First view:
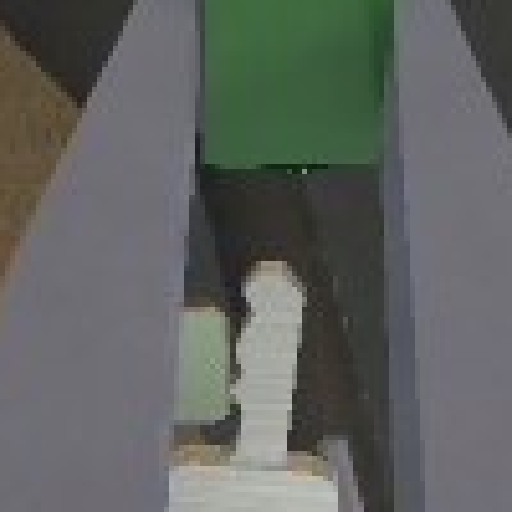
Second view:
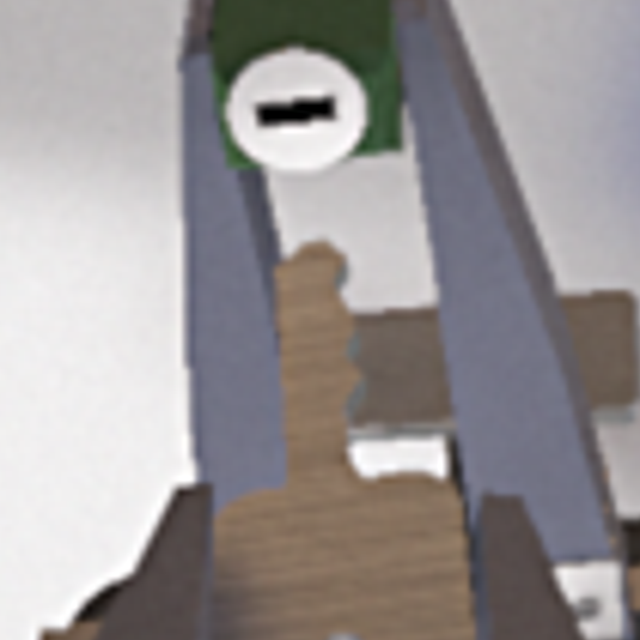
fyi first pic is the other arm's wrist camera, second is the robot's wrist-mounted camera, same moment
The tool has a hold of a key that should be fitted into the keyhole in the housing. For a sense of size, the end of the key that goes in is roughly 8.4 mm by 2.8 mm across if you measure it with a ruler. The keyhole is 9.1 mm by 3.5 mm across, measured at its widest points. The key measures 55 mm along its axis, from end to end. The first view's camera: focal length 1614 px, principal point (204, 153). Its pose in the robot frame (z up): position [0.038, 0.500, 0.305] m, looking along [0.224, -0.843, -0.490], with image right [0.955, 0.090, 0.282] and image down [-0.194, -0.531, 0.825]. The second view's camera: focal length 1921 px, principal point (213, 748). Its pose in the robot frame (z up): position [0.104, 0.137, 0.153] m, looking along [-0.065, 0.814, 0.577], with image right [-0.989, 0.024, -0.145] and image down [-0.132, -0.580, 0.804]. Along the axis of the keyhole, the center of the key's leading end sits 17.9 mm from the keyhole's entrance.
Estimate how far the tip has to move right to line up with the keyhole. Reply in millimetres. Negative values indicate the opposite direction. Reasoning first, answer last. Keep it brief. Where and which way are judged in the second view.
Tip at (316, 248), keyhole at (296, 112)
Gap along the axis ≈ 17.9 mm
Pushed straight in, it lands at (321, 146)
Its miss has a component of 27.6 px right
Scale that way ≈ 9.3 px/mm
Offset = 27.6 / 9.3 = 3.0 mm
Final answer: -3.0

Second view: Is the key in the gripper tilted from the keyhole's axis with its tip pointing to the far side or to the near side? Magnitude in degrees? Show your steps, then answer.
If it were straight, the key would be seen about 37° from end-on
It's seen about 47° from end-on
Its rear end leans 47 - 37 = 10° to the far side, so its tip points to the near side
Final answer: near side, 10°

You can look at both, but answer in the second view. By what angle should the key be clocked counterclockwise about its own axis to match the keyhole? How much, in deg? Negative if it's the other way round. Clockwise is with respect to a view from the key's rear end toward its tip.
-4

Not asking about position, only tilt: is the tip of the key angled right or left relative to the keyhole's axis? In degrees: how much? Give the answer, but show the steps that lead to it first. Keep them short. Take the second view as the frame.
Tip at (316, 248)
30 mm back along its center line: (333, 485)
If it were straight, that would be at (306, 448)
The difference has a component of 29.6 px right
At about 10.62 px/mm, that's 29.6 / 10.62 = 2.8 mm
Its rear end leans asin(2.8 / 30) = 5° that way, so its tip points left
Final answer: left, 5°

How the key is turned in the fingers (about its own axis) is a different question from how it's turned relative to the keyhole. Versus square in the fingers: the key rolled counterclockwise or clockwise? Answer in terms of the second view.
counterclockwise

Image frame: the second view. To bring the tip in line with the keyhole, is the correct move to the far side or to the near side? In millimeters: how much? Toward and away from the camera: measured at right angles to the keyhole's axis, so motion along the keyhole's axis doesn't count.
near side, 4.1 mm

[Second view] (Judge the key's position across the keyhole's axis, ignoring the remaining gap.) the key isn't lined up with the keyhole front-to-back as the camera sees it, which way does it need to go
forward, toward the camera
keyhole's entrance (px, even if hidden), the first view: (294, 131)
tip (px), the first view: (272, 267)
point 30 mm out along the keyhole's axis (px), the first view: (284, 307)
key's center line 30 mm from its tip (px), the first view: (252, 455)
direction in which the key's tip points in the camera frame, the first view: [0.07, -0.85, -0.51]
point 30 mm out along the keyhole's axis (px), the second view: (284, 290)
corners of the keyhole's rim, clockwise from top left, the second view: (251, 102), (336, 93), (340, 121), (256, 130)
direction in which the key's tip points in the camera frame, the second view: [-0.03, -0.88, 0.47]
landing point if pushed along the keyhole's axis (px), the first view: (277, 157)

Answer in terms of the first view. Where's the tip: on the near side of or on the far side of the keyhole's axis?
near side

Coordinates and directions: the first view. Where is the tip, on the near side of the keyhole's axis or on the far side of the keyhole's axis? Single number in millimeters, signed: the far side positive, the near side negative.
-4.7

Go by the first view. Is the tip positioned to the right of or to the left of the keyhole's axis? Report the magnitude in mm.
left, 1.8 mm

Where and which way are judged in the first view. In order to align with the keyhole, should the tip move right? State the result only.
yes
